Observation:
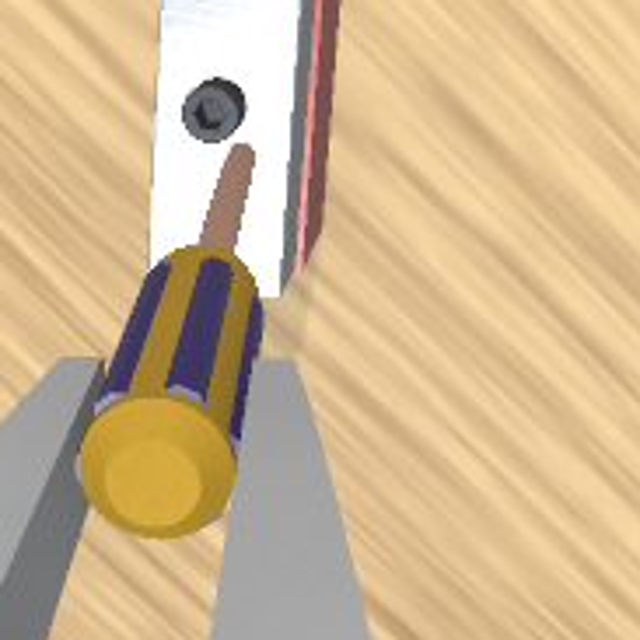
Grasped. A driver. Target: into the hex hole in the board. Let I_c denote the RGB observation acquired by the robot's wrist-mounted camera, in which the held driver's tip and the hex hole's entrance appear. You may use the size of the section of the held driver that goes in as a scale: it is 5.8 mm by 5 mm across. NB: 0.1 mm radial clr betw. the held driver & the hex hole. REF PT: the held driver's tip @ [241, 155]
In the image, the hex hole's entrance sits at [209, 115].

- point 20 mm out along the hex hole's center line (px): [185, 140]
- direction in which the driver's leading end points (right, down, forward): [0.00, -0.26, 0.96]
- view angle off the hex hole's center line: 17°
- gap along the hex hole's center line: 1.9 mm
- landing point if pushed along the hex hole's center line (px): [243, 152]
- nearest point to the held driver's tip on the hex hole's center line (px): [207, 117]
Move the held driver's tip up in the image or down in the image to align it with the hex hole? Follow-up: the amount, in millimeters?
7.0 mm up
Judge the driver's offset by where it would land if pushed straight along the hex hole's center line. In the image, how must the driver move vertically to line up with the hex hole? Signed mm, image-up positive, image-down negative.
+7.0 mm
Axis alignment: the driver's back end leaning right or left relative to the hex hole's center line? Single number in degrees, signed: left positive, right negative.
-7
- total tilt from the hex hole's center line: 7°
